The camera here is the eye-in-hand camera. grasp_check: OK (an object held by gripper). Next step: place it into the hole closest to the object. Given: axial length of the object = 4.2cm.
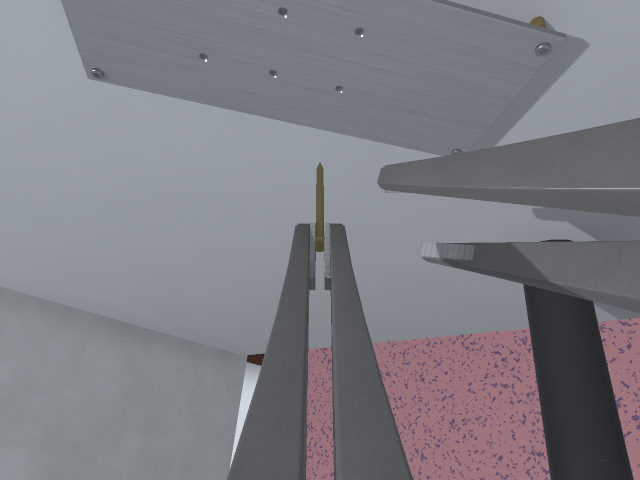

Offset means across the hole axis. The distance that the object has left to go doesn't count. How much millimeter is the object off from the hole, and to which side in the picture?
5.0 mm to the left

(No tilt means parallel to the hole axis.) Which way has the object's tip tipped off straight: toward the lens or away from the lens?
Away from the lens, by 16°.

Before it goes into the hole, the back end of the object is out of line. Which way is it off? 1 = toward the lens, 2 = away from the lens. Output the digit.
1

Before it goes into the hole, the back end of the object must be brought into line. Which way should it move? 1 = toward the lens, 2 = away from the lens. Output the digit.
2

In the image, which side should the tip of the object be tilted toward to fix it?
Right

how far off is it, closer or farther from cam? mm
closer, 2.3 mm
